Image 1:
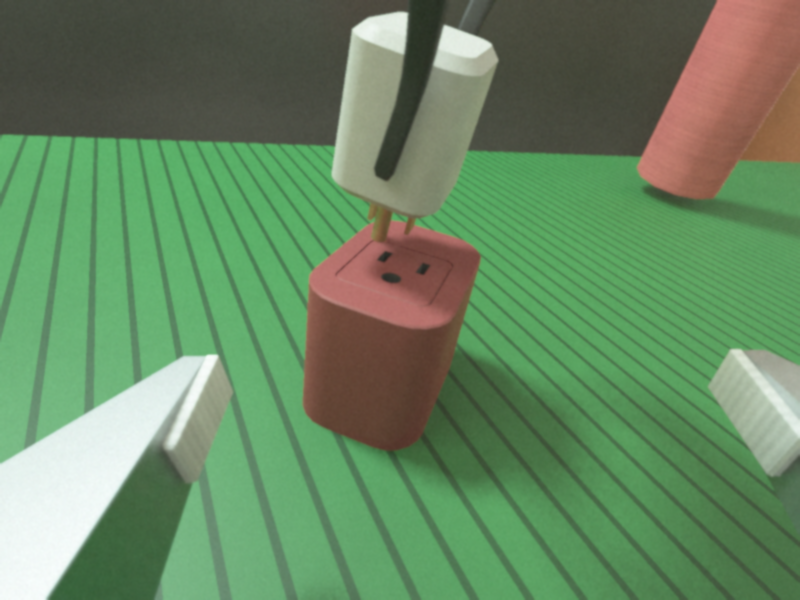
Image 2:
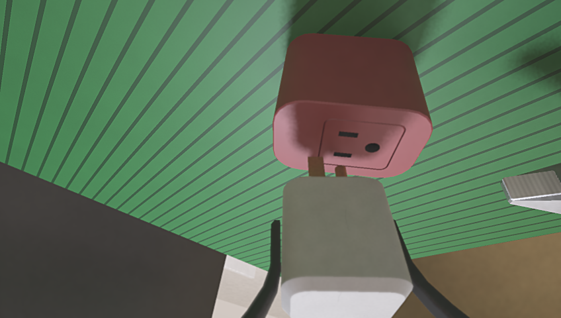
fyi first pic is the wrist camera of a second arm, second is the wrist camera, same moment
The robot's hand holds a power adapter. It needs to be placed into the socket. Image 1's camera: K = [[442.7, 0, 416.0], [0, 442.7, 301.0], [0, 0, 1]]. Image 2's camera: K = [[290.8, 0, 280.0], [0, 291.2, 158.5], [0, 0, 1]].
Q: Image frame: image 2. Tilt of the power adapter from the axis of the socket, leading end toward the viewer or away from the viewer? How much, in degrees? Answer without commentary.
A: away, 6 deg

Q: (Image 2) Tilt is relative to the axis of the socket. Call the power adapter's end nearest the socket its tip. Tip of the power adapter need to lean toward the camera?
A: Yes

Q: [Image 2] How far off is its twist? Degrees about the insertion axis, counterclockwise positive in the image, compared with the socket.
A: +2

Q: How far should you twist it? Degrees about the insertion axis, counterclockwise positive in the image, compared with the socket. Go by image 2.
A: -2

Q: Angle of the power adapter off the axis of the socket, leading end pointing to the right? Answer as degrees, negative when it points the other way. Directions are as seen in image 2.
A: -7

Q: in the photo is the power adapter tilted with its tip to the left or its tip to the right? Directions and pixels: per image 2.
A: left

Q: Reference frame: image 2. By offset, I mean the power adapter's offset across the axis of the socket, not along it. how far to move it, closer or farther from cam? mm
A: closer, 7 mm

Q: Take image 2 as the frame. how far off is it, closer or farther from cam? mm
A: farther, 7 mm
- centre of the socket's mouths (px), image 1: [398, 269]
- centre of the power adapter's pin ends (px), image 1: [385, 230]
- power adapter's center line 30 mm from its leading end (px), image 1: [407, 139]
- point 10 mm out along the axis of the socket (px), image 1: [403, 239]
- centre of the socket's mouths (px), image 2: [357, 146]
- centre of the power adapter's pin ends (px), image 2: [326, 167]
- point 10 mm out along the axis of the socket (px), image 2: [358, 165]
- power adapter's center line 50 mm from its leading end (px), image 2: [340, 287]
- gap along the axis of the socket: 5 mm
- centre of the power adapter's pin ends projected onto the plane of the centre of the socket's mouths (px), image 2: [326, 158]
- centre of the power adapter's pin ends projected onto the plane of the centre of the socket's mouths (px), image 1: [382, 245]
